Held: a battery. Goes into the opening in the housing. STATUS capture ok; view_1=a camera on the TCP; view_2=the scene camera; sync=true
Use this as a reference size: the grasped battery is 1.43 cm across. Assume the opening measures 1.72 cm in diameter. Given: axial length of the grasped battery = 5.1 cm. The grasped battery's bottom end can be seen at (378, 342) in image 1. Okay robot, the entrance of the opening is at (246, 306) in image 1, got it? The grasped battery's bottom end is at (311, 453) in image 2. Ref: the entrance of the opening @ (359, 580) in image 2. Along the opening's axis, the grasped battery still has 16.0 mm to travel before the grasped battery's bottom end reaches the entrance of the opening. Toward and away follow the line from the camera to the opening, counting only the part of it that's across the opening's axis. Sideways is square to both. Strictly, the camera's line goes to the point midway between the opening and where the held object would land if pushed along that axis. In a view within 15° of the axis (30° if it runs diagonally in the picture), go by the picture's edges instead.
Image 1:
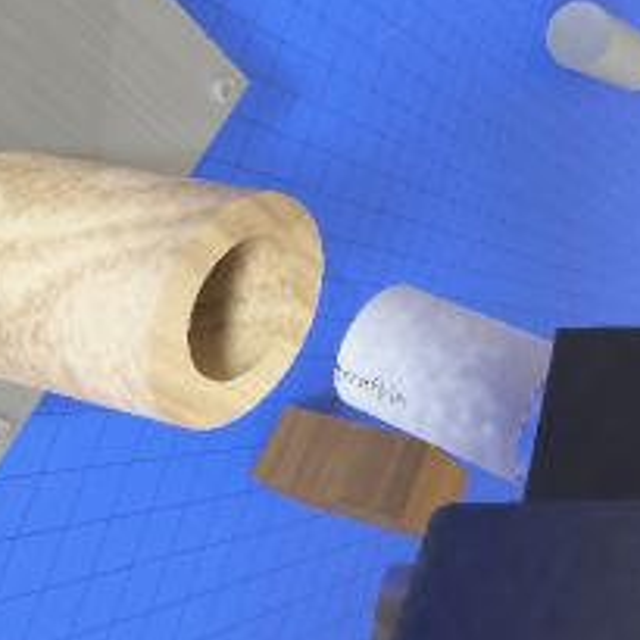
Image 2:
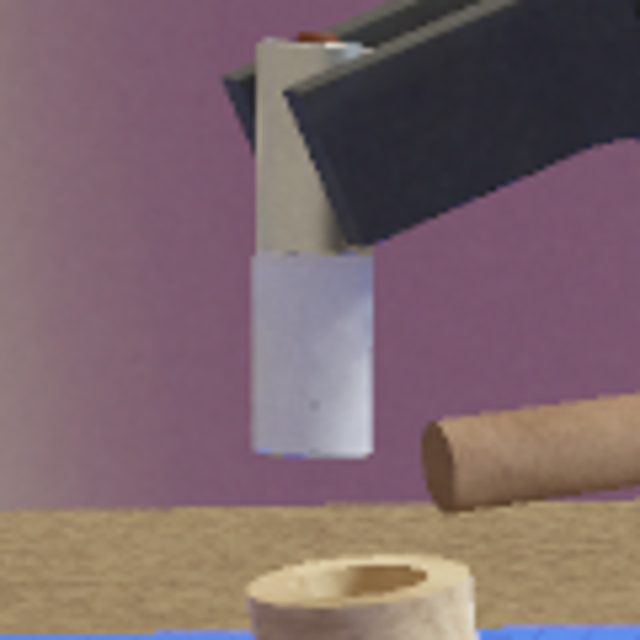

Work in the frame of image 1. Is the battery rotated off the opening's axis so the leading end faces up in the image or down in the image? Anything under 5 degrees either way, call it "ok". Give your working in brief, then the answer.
Leading end at (378, 342)
20 mm back along its center line: (516, 402)
If it were straight, that would be at (529, 374)
The difference has a component of 29.3 px down in the image
At about 9.73 px/mm, that's 29.3 / 9.73 = 3.0 mm
Its back end leans asin(3.0 / 20) = 9° that way, so its leading end points up in the image
Answer: Up
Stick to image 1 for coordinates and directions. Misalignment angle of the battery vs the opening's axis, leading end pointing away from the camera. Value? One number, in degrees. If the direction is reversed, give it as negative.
4
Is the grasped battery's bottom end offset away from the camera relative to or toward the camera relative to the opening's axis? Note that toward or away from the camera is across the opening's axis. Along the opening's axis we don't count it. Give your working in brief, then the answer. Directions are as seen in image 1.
Image 1: leading end at (378, 342), opening at (246, 306)
Image 2: leading end at (311, 453), opening at (359, 580)
Let g be the gap along the axis, d the offset away from image 1's camera, and s the offset downward in image 1
s ≈ 0.9 mm
In image 1 it looks 15.6 mm out along the axis: 0.78 g + 0.62 d = 15.6
In image 2 it looks -4.2 mm across the axis (right is positive): -0.93 d + 0.36 s = -4.2
Solving: g = 16.1 mm, d = 4.9 mm
Answer: Away
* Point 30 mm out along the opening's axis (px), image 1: (467, 353)
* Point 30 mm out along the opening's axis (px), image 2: (334, 343)
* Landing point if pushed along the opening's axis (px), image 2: (324, 578)
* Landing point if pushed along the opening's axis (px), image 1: (268, 318)
